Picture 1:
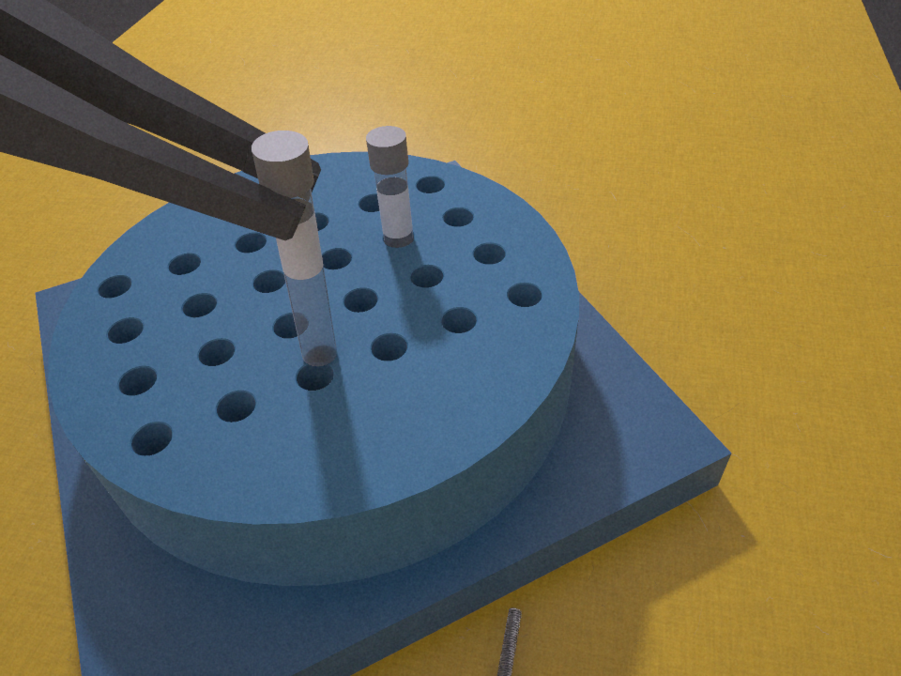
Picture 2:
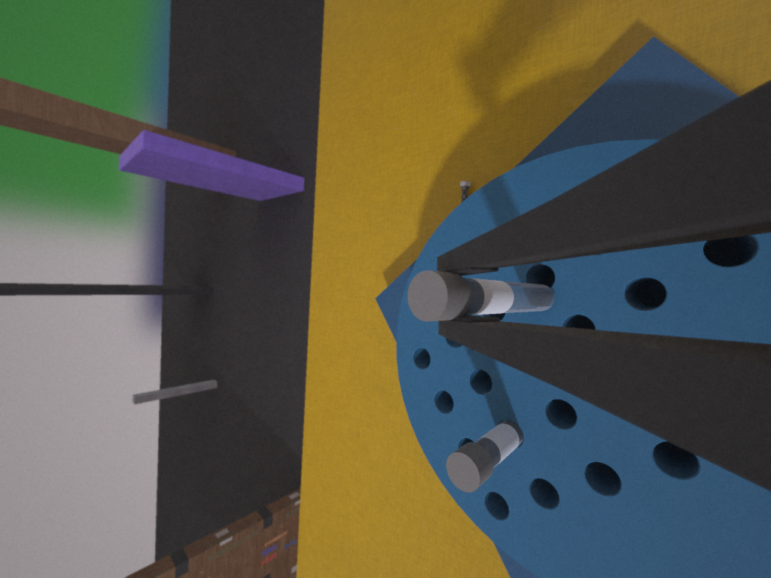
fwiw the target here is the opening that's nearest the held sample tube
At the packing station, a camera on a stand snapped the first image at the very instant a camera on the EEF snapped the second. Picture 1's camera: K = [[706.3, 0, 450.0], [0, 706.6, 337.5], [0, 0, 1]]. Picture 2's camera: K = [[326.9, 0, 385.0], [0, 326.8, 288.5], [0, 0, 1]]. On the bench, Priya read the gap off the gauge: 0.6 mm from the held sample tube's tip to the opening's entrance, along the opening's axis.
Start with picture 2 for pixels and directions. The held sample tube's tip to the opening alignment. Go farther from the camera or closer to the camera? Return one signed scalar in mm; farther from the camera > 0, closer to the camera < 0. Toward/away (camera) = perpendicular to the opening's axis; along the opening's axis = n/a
1

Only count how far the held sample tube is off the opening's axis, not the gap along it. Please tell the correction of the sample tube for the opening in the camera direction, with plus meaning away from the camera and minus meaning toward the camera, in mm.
+1 mm

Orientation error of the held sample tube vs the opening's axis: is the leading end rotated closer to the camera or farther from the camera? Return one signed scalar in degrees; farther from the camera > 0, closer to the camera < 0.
-4

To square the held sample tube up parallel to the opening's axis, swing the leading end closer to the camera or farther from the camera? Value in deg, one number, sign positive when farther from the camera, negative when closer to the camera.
4

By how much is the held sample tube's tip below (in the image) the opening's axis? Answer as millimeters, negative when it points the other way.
12

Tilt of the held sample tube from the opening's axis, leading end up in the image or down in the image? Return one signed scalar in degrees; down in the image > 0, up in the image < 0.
1

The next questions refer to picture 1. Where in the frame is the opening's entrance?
x=315, y=375

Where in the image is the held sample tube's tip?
x=319, y=354

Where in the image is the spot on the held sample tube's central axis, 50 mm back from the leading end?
x=303, y=269

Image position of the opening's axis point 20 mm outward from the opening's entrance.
x=305, y=343

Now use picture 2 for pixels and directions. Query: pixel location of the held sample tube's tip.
x=541, y=297

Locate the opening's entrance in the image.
x=539, y=277

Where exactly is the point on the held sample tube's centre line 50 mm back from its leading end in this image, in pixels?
x=500, y=297

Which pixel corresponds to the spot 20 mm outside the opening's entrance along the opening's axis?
x=527, y=276

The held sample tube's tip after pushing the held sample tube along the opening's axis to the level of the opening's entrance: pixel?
x=541, y=297

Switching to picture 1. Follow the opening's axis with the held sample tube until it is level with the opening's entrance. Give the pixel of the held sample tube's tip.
x=320, y=355

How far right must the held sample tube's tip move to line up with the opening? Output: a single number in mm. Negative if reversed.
-4
